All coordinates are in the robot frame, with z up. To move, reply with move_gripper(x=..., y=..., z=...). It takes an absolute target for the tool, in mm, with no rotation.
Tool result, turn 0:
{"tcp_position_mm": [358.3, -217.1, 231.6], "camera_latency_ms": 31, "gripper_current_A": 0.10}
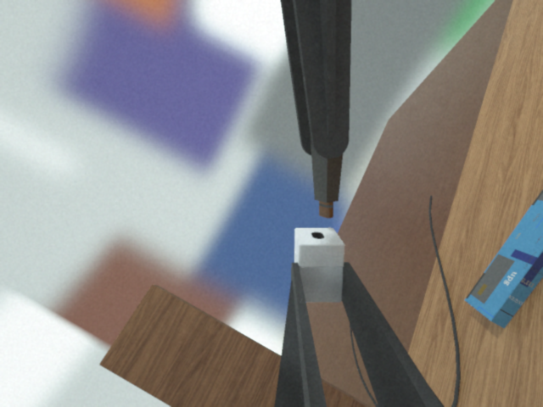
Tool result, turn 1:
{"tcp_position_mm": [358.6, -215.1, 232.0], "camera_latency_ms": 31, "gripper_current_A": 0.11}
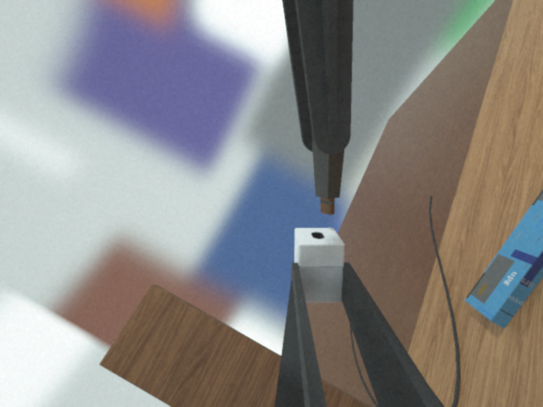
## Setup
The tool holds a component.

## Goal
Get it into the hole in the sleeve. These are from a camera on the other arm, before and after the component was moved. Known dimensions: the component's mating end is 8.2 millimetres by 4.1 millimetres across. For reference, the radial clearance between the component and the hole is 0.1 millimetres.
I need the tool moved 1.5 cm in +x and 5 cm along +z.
move_gripper(x=373.6, y=-215.1, z=282.0)
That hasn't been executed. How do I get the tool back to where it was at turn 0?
move_gripper(x=358.3, y=-217.1, z=231.6)
